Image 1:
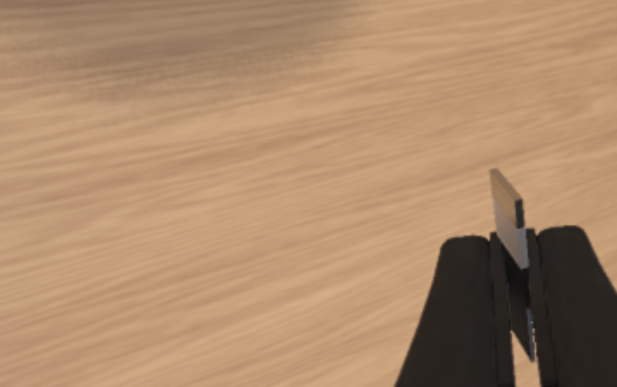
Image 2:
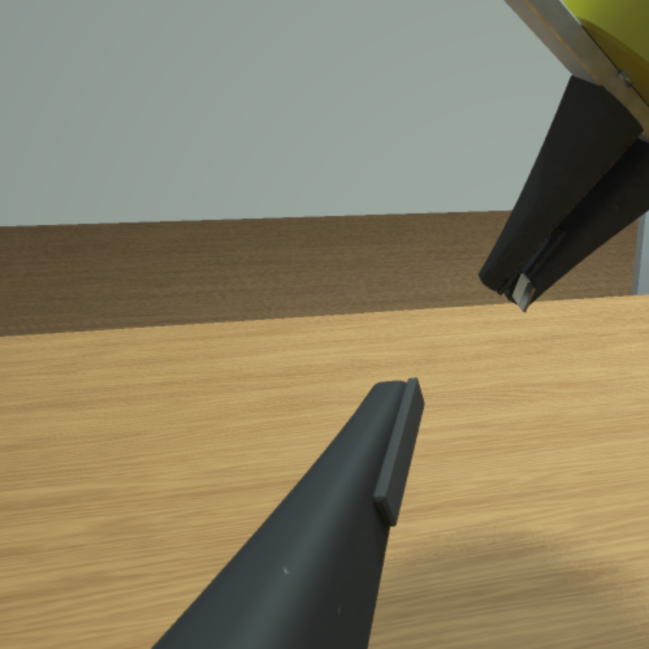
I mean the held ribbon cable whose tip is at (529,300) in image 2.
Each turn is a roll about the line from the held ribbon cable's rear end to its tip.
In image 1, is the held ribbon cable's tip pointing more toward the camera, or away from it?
toward
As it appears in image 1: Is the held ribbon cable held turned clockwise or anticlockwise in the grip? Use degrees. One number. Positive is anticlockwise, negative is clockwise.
+19
